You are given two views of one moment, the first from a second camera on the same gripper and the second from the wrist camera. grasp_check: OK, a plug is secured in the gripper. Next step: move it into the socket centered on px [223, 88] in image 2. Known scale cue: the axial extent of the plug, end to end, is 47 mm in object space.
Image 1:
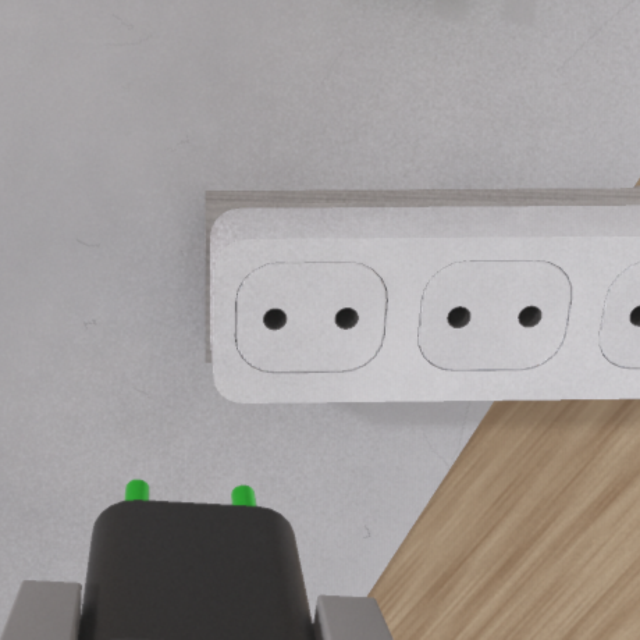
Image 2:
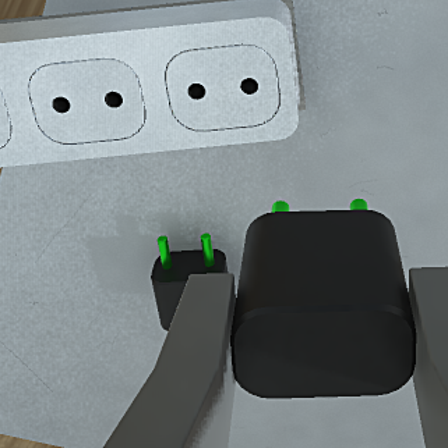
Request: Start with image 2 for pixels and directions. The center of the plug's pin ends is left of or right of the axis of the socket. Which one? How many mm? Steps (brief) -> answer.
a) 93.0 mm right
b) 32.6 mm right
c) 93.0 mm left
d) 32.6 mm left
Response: Tip at (319, 206), socket at (223, 88)
Gap along the axis ≈ 77.4 mm
Pushed straight in, it lands at (316, 83)
Its miss has a component of 91.3 px right
Scale that way ≈ 2.8 px/mm
Offset = 91.3 / 2.8 = 32.6 mm
Answer: b
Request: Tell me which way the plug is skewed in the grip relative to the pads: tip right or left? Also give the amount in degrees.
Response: 0°
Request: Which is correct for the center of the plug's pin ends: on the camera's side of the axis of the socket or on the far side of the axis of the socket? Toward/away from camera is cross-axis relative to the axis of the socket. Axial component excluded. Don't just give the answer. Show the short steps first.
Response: Image 2: tip at (319, 206), socket at (223, 88)
Image 1: tip at (190, 490), socket at (310, 318)
Let g be the gap along the axis, d the offset away from image 2's camera, and s the offset to the right in image 2
s ≈ 32.6 mm
In image 2 it looks 20.5 mm out along the axis: 0.41 g + 0.9 d - 0.15 s = 20.5
In image 1 it looks 22.0 mm out along the axis: 0.44 g - 0.74 d - 0.52 s = 22.0
Solving: g = 77.0 mm, d = -6.9 mm
Answer: camera's side
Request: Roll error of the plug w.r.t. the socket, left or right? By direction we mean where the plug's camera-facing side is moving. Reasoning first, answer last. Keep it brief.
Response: Across its tip, its midline runs from (272, 207) to (367, 204)
Matched to the socket, that would run from (272, 210) to (366, 201)
So it's rolled about 5° right
Answer: right
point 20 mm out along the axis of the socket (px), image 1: (323, 352)
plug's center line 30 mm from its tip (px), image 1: (194, 612)
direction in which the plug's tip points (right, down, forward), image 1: [-0.02, -0.36, 0.93]
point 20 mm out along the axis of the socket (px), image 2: (215, 112)
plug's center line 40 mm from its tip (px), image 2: (323, 327)
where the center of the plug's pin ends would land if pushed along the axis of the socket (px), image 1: (184, 314)
